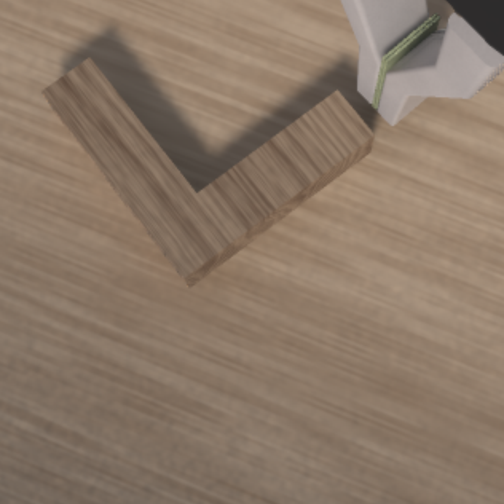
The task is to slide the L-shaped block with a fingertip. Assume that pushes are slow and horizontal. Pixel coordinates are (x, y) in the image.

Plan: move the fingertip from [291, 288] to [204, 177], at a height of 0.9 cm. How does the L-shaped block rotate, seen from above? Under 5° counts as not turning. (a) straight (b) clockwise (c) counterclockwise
a
